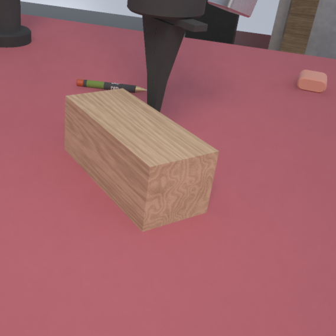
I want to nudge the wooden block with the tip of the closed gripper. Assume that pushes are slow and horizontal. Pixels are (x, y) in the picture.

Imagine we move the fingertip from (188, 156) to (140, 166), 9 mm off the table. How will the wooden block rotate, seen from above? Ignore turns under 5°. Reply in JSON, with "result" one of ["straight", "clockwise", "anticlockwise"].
{"result": "straight"}
